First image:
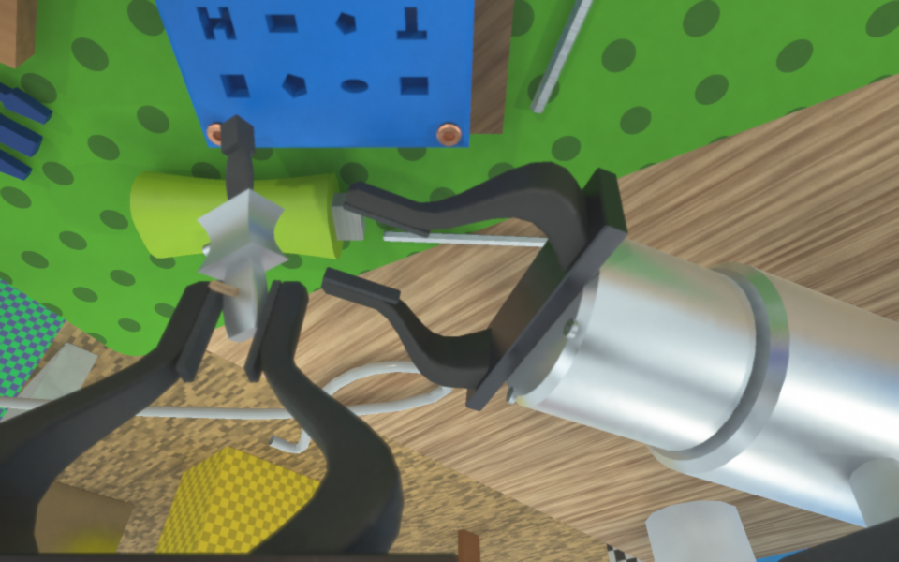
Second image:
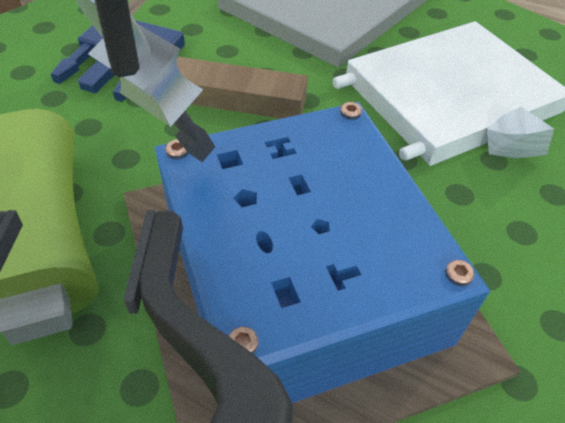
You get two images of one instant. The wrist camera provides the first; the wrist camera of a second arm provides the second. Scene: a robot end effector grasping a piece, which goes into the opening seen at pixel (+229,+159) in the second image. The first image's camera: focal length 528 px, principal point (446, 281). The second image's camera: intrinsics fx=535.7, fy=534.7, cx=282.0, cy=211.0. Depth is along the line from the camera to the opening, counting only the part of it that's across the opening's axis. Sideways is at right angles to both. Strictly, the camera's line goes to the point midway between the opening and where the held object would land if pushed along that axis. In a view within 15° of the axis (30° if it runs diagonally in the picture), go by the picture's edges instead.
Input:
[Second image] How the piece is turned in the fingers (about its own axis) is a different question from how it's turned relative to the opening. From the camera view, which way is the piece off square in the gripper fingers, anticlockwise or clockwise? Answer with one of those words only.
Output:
anticlockwise

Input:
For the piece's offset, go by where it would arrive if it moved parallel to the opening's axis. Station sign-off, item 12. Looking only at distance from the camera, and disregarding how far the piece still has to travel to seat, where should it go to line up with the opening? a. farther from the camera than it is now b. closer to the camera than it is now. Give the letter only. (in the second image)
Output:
a

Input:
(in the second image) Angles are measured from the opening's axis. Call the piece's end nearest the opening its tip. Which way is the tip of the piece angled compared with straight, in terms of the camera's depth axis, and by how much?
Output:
Away from the camera, 15.9°

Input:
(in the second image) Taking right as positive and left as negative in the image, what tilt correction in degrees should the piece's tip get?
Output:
-14.8°

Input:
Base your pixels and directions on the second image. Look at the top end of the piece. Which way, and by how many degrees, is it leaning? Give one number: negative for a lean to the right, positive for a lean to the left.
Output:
+14.8°

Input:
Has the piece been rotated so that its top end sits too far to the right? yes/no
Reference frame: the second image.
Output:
no

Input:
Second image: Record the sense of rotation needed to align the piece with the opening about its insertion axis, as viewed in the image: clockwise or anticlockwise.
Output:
clockwise

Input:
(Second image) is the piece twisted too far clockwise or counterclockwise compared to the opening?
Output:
counterclockwise

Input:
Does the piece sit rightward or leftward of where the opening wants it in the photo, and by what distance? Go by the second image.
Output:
Leftward, 7.1 mm

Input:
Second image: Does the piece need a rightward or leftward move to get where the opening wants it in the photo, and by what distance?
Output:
Rightward, 7.1 mm
